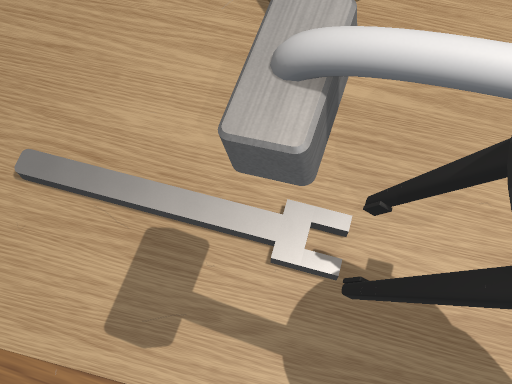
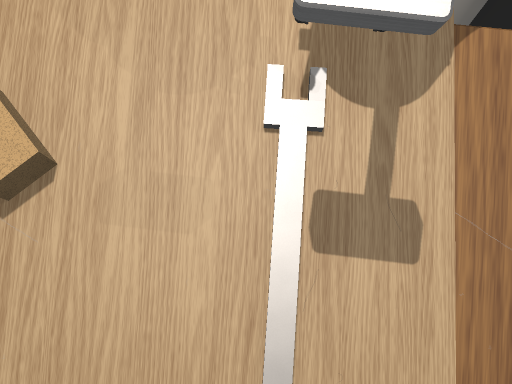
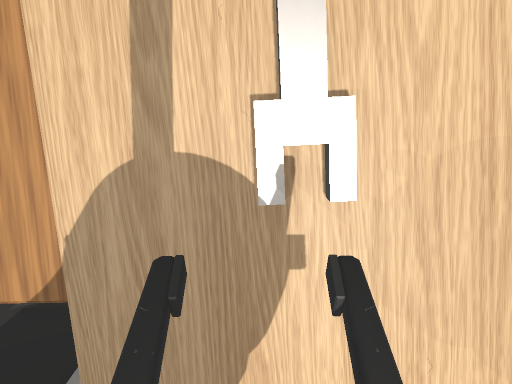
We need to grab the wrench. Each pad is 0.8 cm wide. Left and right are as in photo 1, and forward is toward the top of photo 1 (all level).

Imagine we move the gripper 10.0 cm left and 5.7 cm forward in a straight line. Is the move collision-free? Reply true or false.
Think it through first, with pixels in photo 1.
Path of the gripper's tip: (359, 246) to (172, 149)
Height above the table: 7.7 cm to 7.7 cm
Nothing is in the way.
Answer: true
